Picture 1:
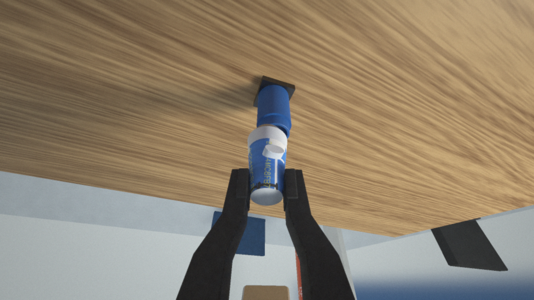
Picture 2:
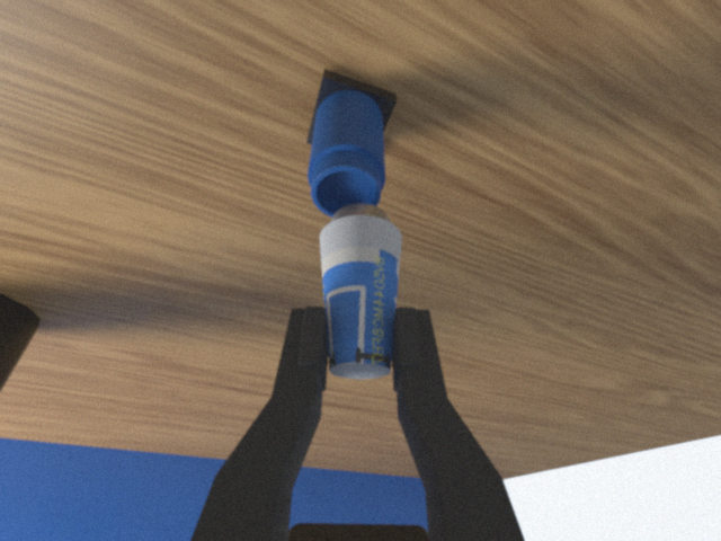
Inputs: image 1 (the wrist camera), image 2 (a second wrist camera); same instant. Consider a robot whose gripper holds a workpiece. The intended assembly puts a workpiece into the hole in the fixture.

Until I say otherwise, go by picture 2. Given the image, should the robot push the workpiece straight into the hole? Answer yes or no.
No. Swing the workpiece's rear end 8° toward the viewer, pivoting on its tip. Move the workpiece 5.7 mm to the left and 6.6 mm toward the viewer. Then push it straight in.
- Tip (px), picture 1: x=267, y=134
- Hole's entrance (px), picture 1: x=274, y=134
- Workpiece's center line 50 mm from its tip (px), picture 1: x=266, y=189
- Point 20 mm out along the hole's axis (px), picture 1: x=274, y=154
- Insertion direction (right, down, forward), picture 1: [0.01, -0.79, 0.61]
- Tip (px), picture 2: x=360, y=221
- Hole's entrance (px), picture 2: x=345, y=195
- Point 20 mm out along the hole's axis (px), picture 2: x=344, y=235
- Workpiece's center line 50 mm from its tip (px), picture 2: x=360, y=354
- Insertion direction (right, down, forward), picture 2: [0.01, -0.79, 0.61]
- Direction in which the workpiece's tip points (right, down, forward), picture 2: [0.00, -0.87, 0.49]
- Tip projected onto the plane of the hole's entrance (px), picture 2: x=360, y=209
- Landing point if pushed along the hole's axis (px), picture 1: x=267, y=128
